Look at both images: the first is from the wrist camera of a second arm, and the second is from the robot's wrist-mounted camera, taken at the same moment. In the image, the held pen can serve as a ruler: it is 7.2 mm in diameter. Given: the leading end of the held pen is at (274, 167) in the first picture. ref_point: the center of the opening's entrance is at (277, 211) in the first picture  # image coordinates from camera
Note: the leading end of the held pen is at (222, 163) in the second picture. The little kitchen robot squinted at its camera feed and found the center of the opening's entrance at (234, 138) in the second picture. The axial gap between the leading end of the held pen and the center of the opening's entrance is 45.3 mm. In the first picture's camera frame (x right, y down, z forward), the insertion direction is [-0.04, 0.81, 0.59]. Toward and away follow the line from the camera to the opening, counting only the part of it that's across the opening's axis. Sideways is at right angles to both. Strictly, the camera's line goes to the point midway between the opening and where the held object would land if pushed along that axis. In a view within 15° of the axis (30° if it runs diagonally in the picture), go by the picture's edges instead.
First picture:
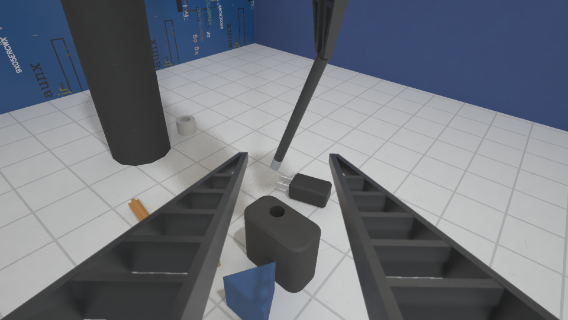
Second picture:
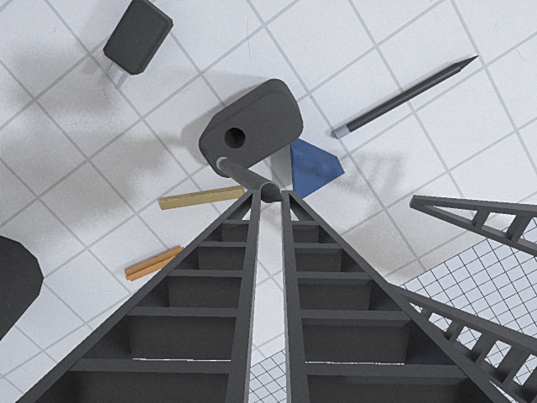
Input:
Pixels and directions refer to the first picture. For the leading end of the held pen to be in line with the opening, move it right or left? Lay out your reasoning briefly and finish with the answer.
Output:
Leading end at (274, 167), opening at (277, 211)
Gap along the axis ≈ 45.3 mm
Pushed straight in, it lands at (273, 209)
Its miss has a component of 3.6 px left
Scale that way ≈ 1.16 px/mm
Offset = 3.6 / 1.16 = 3.1 mm
Answer: right
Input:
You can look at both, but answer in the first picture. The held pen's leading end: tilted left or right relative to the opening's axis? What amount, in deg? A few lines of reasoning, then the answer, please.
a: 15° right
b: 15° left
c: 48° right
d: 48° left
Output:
Leading end at (274, 167)
50 mm back along its center line: (295, 120)
If it were straight, that would be at (275, 109)
The difference has a component of 19.5 px right
At about 1.48 px/mm, that's 19.5 / 1.48 = 13.2 mm
Its back end leans asin(13.2 / 50) = 15° that way, so its leading end points left
Answer: b
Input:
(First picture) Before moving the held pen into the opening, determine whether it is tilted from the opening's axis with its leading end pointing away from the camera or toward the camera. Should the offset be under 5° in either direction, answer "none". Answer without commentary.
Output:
away
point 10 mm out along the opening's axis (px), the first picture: (277, 202)
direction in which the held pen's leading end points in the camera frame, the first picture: [-0.30, 0.64, 0.71]
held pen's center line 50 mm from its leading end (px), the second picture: (240, 174)
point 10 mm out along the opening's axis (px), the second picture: (233, 142)
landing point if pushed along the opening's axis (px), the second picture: (230, 141)
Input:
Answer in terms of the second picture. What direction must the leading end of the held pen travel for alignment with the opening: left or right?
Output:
right
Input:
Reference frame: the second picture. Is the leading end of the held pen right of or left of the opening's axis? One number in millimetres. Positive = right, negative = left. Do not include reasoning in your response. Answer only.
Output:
-1.9
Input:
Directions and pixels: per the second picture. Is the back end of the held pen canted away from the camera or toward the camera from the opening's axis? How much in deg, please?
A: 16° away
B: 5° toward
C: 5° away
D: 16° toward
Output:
D
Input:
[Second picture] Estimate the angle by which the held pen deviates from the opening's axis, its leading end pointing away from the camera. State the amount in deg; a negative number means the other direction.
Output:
16
